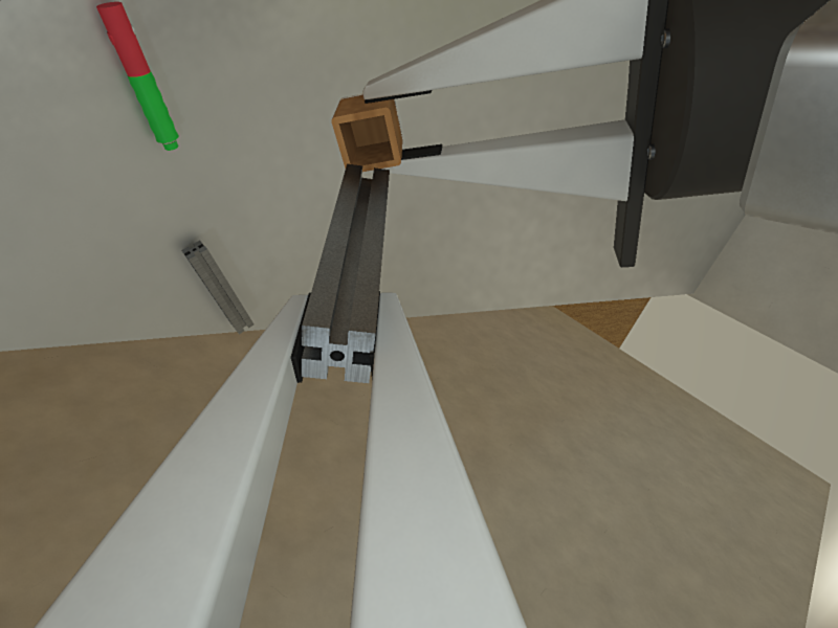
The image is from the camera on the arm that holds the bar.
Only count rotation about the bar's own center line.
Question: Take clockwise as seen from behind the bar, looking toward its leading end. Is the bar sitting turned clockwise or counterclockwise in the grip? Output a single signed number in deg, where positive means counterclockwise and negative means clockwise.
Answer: -10

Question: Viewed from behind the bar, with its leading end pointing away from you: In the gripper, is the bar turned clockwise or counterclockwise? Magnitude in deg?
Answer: Clockwise, 10°

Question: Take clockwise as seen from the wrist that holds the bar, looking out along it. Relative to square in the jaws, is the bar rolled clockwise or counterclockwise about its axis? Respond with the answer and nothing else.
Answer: Clockwise
